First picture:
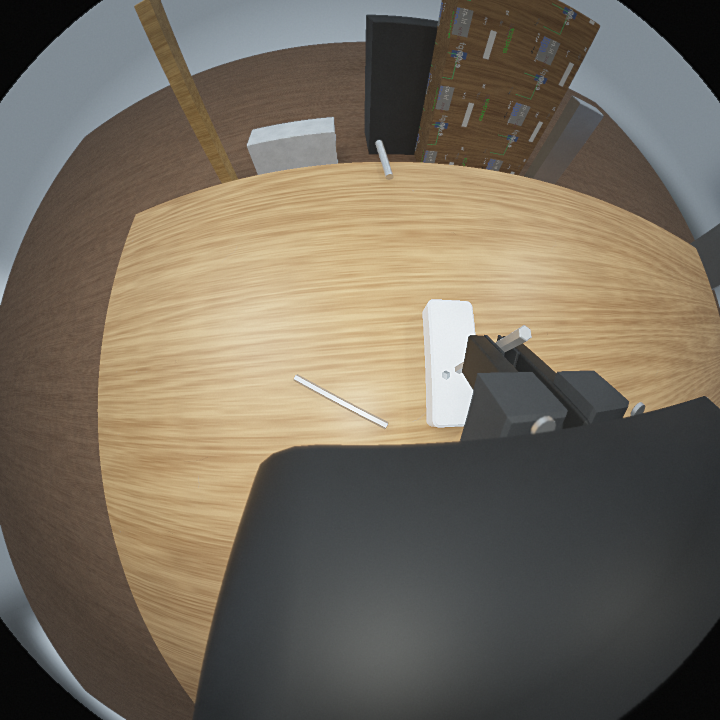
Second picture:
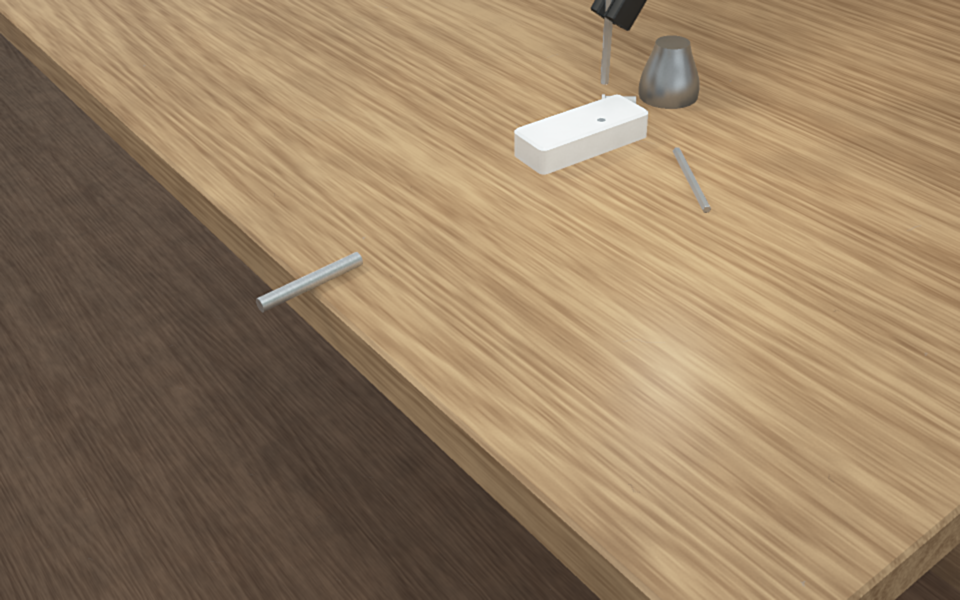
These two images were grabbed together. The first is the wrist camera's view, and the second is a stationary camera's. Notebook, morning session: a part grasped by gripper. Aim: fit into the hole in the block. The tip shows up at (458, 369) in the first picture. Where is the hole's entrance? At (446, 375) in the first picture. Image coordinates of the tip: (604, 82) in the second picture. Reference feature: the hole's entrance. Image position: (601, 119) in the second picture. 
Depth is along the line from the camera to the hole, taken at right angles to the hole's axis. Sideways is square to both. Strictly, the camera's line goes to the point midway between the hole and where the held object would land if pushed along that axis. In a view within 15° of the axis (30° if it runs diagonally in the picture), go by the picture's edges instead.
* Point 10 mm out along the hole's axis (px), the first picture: (451, 372)
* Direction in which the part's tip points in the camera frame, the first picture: [0.03, 0.19, 0.98]
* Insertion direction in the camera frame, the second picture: [0.03, 0.80, 0.60]
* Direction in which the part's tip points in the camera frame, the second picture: [0.01, 0.78, 0.62]
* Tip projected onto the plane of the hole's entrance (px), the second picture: (602, 120)
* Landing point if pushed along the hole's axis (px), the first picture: (444, 375)
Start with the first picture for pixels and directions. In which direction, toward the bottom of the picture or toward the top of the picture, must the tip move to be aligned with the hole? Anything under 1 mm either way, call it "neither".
neither
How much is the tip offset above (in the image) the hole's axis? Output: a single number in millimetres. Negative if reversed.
-0.1
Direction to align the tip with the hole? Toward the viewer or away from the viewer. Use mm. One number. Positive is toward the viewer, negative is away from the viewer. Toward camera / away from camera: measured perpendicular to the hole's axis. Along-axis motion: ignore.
-0.9
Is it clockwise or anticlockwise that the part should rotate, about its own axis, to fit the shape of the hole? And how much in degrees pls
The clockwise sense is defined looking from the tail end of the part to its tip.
Unclear from this view: somewhere between 25 degrees clockwise and 5 degrees anticlockwise. A closer look or another angle would help.
